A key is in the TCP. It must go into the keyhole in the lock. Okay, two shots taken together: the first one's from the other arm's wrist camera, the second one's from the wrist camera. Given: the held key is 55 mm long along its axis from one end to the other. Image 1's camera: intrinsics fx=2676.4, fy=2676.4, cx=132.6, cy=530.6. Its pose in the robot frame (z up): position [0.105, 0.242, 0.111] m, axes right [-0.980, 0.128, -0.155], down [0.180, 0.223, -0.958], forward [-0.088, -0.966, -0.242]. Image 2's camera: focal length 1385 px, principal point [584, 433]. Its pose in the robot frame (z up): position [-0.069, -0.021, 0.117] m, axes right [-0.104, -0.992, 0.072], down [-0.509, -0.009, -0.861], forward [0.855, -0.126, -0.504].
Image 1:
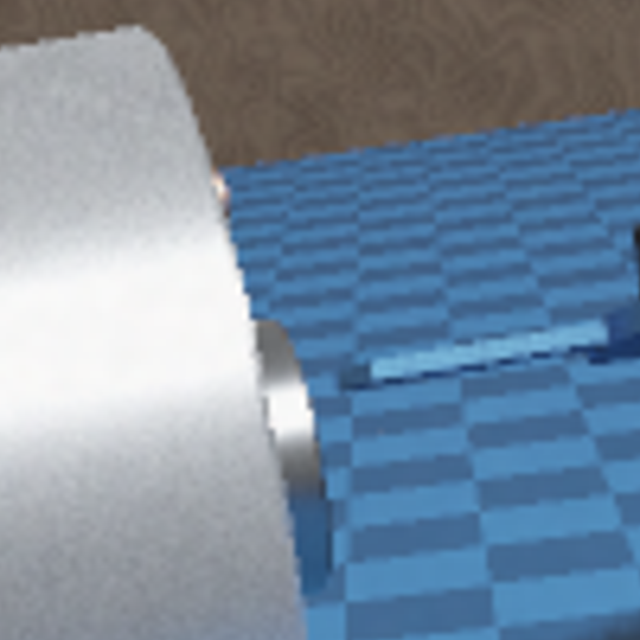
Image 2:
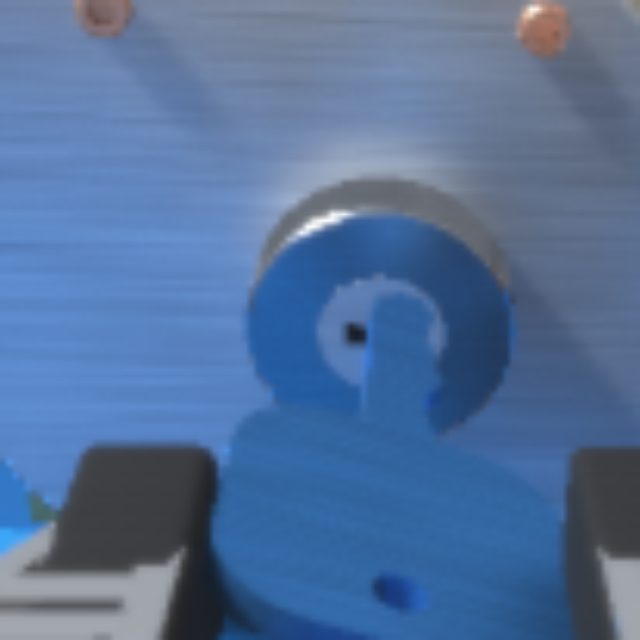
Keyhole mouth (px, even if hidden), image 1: [299, 455]
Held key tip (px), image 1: [337, 381]
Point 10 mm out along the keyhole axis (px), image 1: [395, 438]
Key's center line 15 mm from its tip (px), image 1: [481, 356]
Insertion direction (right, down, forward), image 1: [-0.98, 0.18, -0.09]
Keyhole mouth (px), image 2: [381, 335]
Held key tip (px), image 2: [408, 304]
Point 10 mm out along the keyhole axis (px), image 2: [379, 380]
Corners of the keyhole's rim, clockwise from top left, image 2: [344, 324], [418, 325], [418, 346], [344, 345]
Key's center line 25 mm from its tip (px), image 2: [401, 432]
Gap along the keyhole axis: 5.4 mm
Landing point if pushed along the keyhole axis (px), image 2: [408, 281]
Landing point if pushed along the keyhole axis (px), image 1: [285, 390]
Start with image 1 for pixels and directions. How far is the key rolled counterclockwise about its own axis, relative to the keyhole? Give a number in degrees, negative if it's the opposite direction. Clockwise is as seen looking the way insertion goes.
-19
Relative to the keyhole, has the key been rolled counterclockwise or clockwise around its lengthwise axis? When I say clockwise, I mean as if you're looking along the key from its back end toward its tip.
Clockwise
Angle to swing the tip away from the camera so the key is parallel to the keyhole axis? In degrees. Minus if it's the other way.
-1
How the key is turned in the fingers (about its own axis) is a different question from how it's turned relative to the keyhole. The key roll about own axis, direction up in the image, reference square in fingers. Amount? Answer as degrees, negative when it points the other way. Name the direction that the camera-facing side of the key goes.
19
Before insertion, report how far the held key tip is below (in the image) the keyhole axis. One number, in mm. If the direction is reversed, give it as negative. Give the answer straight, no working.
-6.7
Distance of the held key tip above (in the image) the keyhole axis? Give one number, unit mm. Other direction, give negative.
6.7
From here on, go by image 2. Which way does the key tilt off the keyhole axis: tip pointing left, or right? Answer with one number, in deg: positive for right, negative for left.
1
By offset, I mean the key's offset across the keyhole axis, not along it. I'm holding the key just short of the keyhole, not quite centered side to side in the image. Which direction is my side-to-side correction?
Leftward.
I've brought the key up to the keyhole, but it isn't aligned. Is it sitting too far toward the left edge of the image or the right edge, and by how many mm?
The right edge, 2.6 mm
